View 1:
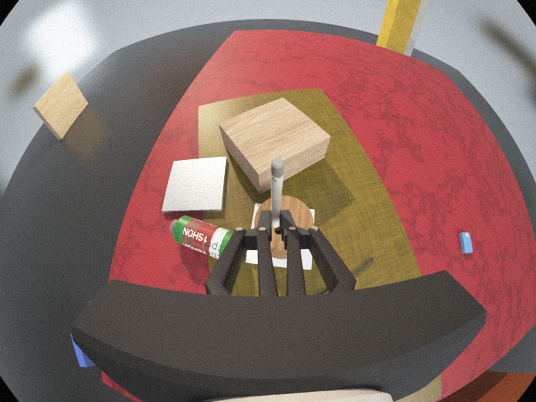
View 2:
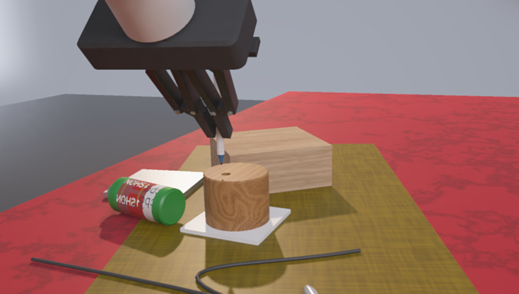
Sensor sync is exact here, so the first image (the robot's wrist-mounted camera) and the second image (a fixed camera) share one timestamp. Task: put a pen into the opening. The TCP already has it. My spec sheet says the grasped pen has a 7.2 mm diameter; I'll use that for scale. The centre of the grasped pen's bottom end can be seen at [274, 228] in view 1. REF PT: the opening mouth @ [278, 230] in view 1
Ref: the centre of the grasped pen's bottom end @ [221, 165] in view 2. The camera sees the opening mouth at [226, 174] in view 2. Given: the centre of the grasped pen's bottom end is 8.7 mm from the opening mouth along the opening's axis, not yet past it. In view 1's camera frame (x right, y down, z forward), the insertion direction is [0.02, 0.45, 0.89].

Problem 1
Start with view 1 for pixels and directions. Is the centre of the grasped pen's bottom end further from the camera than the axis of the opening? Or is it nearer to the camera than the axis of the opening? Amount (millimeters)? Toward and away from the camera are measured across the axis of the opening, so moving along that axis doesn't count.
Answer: Nearer, 1 mm
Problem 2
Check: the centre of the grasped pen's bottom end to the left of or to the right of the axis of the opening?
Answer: Left
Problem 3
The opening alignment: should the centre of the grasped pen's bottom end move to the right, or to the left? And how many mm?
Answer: Right, 4 mm
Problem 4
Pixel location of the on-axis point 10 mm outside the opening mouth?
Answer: [278, 227]
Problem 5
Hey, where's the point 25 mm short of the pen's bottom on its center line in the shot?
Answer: [275, 219]
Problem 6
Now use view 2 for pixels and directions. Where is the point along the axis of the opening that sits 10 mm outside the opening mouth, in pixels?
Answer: [225, 164]
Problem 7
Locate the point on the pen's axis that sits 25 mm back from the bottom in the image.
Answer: [220, 140]
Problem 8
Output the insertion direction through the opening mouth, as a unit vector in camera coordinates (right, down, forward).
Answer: [0.03, 0.97, 0.24]
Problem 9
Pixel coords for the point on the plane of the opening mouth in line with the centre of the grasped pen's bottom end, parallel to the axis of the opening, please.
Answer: [221, 173]
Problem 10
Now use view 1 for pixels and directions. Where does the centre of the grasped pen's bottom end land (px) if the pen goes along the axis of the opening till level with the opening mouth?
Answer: [274, 230]
